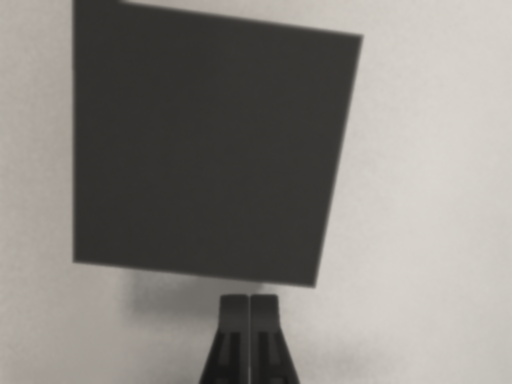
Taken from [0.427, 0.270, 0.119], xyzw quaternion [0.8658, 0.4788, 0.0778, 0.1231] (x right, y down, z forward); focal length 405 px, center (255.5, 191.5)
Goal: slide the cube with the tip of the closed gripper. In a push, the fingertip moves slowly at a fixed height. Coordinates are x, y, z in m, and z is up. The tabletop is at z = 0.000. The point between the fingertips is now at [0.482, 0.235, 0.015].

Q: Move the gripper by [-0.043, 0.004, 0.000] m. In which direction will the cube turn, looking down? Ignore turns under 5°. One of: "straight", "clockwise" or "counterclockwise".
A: clockwise

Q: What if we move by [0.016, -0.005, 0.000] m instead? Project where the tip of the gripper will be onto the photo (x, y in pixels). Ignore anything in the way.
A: [262, 349]

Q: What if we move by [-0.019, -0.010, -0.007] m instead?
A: [187, 258]

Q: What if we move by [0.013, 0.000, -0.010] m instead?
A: [270, 314]

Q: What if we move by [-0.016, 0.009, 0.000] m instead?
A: [247, 244]
